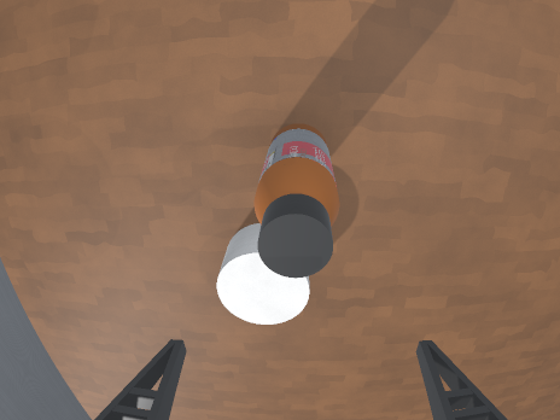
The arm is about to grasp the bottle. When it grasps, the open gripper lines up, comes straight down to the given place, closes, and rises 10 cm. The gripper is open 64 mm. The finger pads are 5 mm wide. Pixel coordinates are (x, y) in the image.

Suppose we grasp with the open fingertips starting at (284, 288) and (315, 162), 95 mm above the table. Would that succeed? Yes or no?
Yes
